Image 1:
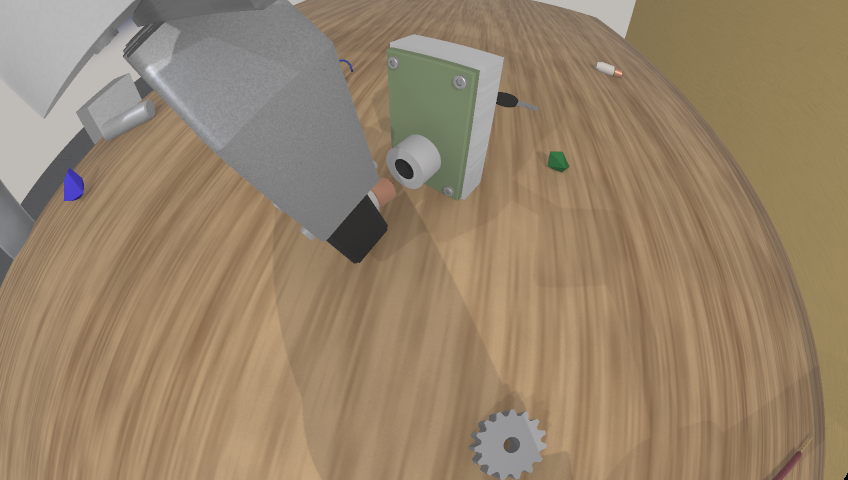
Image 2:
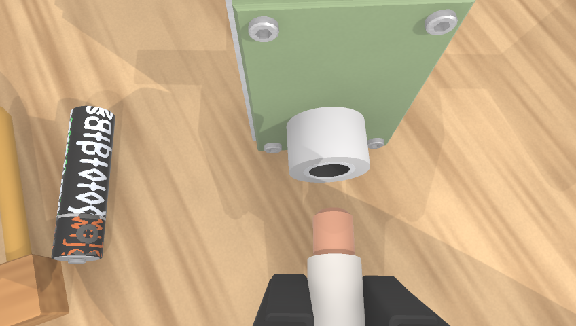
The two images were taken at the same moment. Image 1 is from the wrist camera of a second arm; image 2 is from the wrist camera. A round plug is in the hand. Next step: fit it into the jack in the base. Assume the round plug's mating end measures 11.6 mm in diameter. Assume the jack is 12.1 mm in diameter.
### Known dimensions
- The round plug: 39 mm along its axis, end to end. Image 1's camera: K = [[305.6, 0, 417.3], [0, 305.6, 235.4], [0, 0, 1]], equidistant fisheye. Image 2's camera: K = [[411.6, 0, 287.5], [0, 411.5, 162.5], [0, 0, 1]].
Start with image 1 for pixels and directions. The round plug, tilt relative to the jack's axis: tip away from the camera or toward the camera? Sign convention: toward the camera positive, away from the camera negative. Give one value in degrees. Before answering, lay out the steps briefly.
Tip at (389, 186)
10 mm back along its center line: (374, 196)
If it were straight, that would be at (375, 198)
The difference has a component of 0.5 px toward the camera
At about 1.0 px/mm, that's 0.5 / 1.0 = 0.5 mm
Its back end leans asin(0.5 / 10) = 3° that way, so its tip points away from the camera
Answer: -3

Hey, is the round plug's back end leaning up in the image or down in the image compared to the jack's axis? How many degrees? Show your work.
Tip at (389, 186)
10 mm back along its center line: (374, 196)
If it were straight, that would be at (375, 198)
The difference has a component of 2.5 px up in the image
At about 2.12 px/mm, that's 2.5 / 2.12 = 1.2 mm
Its back end leans asin(1.2 / 10) = 7° that way, so its tip points down in the image
Answer: up, 7°
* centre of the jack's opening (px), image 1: (404, 169)
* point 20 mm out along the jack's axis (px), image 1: (377, 191)
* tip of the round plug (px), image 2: (332, 212)
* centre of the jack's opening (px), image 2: (329, 170)
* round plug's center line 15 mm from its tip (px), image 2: (334, 263)
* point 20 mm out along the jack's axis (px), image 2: (335, 238)
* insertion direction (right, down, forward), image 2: [-0.05, -0.94, 0.33]
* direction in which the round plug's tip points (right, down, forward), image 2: [0.02, -0.90, 0.43]
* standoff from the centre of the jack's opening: 11.7 mm
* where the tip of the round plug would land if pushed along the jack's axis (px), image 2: (329, 174)
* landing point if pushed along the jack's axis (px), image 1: (404, 173)
